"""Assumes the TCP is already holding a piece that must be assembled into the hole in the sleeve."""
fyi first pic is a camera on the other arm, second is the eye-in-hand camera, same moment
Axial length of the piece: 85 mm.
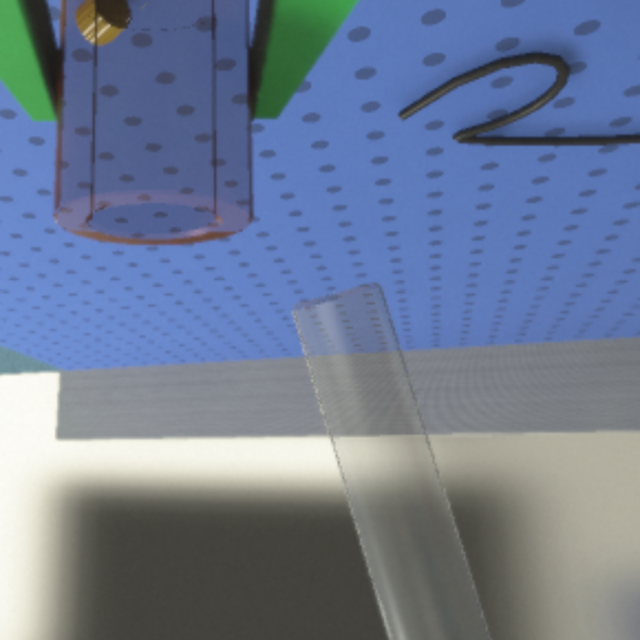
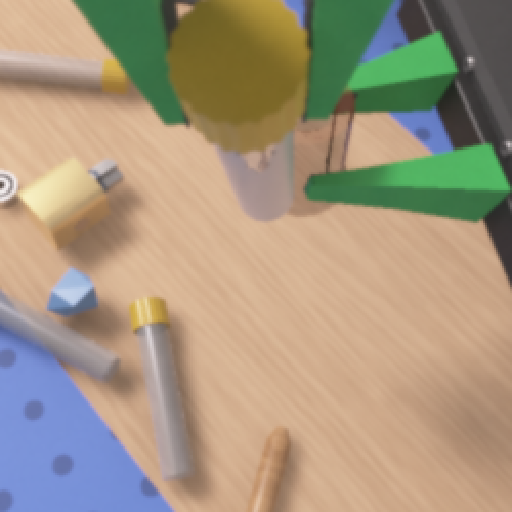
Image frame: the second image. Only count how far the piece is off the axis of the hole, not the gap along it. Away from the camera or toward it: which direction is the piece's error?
Toward the camera.

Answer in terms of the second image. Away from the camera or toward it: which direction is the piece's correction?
Away from the camera.

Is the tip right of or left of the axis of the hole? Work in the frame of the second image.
left

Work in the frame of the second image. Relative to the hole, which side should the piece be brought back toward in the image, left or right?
Right

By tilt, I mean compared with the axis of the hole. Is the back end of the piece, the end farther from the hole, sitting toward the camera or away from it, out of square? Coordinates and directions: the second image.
Toward the camera
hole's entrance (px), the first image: [153, 223]
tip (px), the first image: [334, 293]
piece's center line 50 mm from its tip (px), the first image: [425, 594]
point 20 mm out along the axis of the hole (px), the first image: [152, 365]
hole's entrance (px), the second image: [307, 103]
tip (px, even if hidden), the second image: [265, 194]
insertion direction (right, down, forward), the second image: [0.06, 0.35, 0.93]
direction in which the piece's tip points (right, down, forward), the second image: [0.10, 0.07, 0.99]
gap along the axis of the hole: 6.7 mm
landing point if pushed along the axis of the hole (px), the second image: [265, 206]
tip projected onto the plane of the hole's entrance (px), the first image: [332, 253]

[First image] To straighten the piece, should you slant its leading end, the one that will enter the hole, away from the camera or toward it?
away

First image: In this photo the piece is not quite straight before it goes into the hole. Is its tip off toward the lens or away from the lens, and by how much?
Toward the lens, 8°
